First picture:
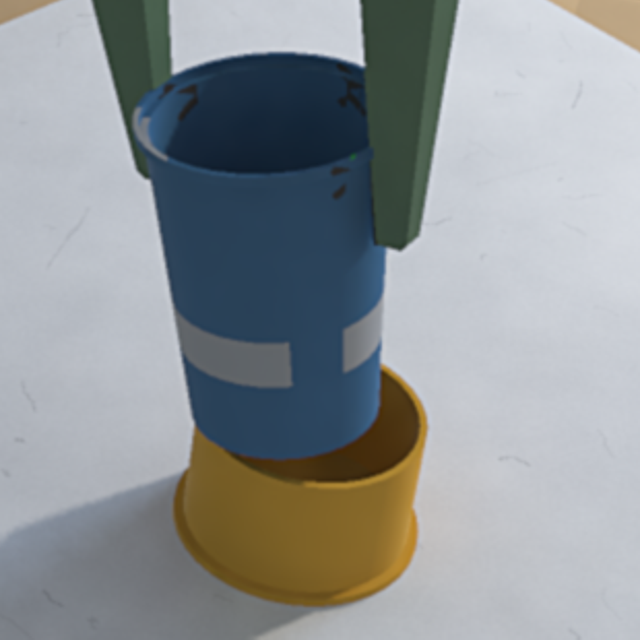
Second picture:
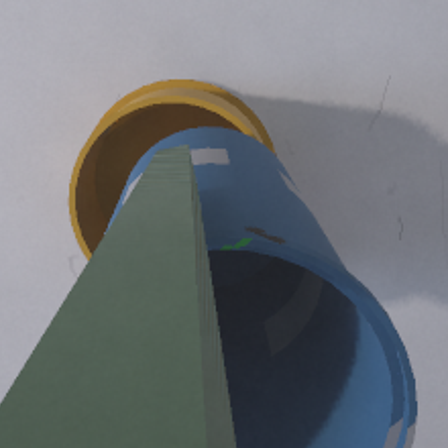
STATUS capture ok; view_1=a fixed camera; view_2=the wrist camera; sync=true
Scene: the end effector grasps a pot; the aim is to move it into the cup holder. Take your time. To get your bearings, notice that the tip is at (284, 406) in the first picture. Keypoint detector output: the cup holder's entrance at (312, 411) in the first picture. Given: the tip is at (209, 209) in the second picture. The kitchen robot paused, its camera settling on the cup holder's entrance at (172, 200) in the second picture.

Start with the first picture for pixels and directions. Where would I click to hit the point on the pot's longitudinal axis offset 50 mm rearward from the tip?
(270, 172)
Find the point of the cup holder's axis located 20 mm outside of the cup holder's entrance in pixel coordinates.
(326, 328)
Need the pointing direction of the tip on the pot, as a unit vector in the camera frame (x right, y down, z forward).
[0.11, 0.88, 0.47]
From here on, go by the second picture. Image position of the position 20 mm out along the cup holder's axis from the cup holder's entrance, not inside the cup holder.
(165, 223)
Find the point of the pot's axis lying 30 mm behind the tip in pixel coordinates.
(214, 285)
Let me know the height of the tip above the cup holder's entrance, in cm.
0.46 cm
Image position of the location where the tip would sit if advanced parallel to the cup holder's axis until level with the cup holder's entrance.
(209, 205)
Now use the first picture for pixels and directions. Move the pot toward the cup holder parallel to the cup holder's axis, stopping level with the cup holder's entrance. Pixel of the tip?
(281, 424)
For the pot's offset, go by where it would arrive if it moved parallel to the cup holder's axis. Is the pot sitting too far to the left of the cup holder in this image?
Yes
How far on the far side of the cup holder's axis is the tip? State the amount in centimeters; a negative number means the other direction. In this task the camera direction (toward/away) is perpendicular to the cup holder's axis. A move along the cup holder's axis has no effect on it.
-0.54
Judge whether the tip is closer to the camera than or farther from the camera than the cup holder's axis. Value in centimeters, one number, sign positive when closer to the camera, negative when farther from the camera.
0.54
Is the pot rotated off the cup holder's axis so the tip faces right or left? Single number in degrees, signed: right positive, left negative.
10
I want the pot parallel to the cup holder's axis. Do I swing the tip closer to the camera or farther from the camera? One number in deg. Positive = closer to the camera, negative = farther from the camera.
-5
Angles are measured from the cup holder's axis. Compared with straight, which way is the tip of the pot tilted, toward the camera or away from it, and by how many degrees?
Toward the camera, 5°
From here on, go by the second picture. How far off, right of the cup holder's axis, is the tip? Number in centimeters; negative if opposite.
0.76
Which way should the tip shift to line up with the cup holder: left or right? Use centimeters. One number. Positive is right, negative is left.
-0.76
